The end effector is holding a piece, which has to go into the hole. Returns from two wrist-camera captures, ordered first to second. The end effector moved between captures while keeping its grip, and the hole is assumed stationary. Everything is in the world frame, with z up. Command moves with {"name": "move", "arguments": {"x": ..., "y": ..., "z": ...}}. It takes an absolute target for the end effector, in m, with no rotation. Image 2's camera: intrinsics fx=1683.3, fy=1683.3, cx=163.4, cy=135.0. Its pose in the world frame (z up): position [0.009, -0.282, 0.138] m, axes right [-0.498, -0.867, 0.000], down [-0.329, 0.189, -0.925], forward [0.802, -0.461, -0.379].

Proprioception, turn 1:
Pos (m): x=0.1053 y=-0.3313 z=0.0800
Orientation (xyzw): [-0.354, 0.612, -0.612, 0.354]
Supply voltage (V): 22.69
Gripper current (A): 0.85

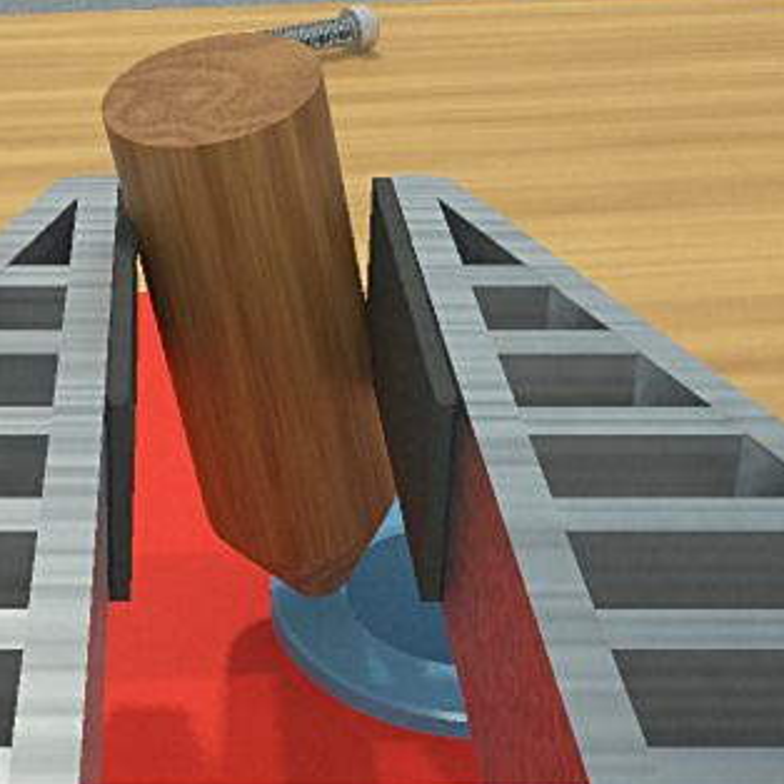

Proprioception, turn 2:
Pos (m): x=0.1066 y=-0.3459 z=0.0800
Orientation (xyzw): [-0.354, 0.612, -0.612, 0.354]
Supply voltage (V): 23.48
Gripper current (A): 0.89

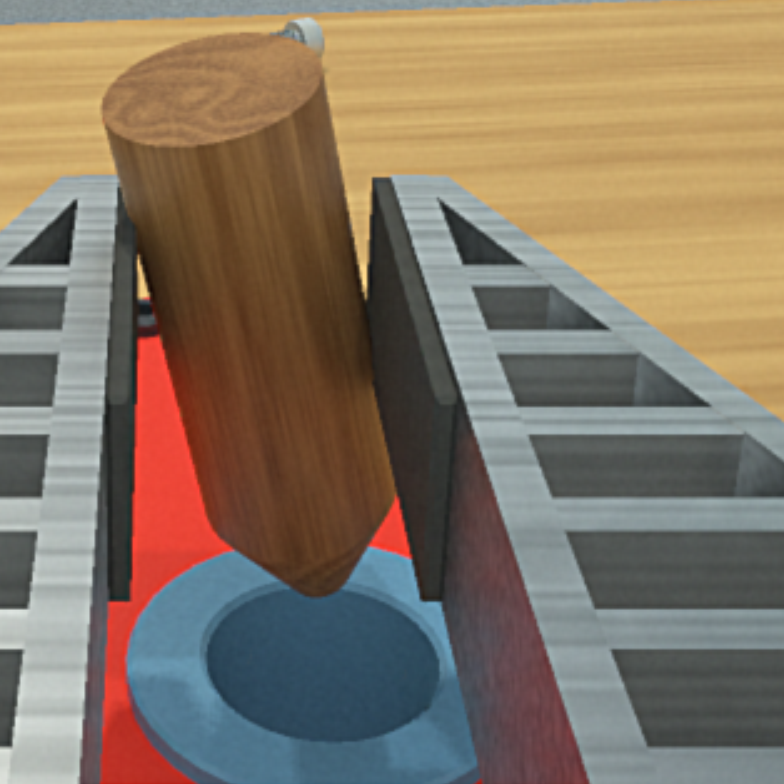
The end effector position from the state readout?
x=0.1066 y=-0.3459 z=0.0800

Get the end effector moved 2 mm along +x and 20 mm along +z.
{"name": "move", "arguments": {"x": 0.1086, "y": -0.3459, "z": 0.1000}}
